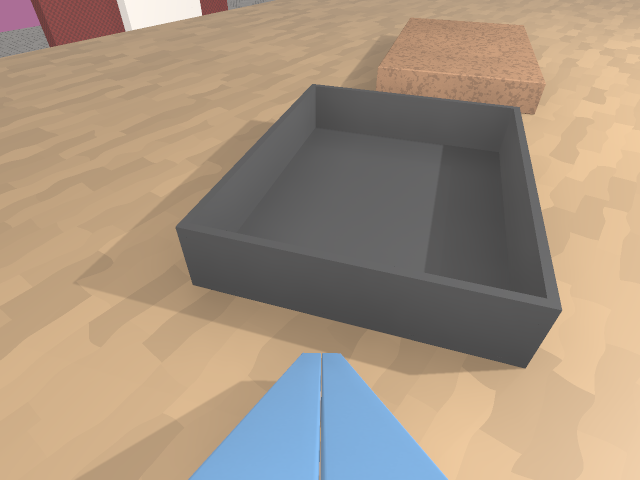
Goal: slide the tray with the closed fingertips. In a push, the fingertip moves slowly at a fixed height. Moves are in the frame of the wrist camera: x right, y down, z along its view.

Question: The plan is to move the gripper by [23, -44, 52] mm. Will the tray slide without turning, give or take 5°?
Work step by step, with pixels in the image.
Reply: The push goes from [321, 377] to [367, 247].
In the image, it goes mostly up.
The center of mass is at [383, 191].
The push's line passes through the center of mass.
Pushing up, through the center of mass, slides it with almost no turn.
Answer: Yes

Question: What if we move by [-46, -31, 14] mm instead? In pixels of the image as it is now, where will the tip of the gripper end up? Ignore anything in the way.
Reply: [201, 283]

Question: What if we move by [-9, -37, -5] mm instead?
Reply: [295, 273]

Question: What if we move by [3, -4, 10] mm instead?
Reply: [330, 358]

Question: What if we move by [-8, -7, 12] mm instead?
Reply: [300, 348]
